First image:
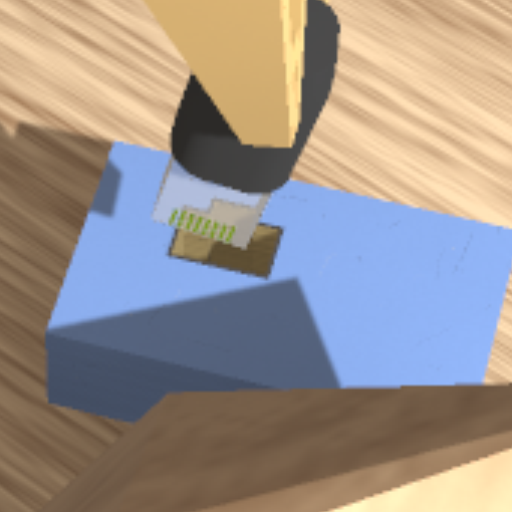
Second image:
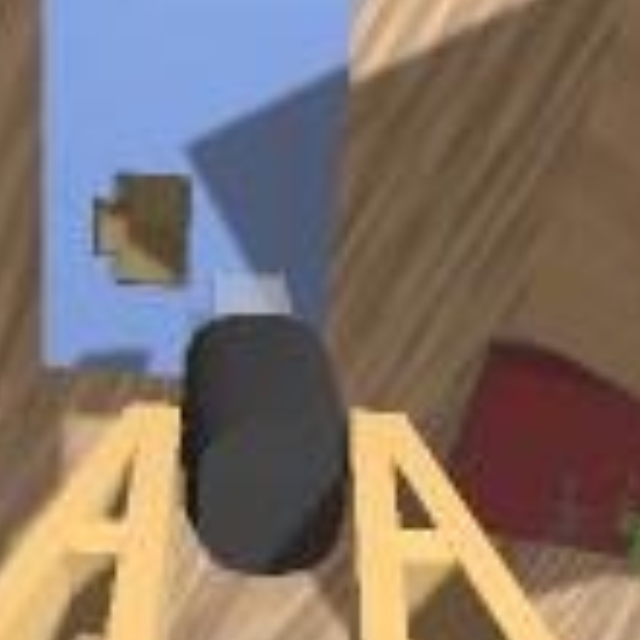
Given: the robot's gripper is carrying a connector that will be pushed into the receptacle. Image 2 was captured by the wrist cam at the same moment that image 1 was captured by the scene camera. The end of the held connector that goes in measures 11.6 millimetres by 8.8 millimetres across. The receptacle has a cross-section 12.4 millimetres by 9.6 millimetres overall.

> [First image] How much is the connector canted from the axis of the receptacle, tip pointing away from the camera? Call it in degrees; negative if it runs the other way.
5
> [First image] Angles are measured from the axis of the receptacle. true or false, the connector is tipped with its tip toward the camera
false
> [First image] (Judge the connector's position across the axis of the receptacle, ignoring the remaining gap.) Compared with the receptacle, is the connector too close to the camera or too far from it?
Too close
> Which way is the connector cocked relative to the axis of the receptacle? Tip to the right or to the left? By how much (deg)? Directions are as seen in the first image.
left, 10°
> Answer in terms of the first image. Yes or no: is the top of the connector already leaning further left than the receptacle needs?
no
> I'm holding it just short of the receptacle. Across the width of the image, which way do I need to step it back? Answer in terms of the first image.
To the right.
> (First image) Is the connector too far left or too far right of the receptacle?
left
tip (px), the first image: (204, 212)
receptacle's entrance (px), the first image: (225, 242)
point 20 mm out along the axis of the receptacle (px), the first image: (234, 141)
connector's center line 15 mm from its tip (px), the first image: (233, 143)
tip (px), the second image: (247, 335)
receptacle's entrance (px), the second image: (151, 230)
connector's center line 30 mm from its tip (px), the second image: (264, 461)
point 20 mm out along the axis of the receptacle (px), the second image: (132, 320)
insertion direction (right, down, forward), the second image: [-0.05, -0.43, 0.90]
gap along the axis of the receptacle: 20 mm
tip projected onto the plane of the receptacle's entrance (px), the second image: (252, 244)
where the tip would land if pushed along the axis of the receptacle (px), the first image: (197, 309)
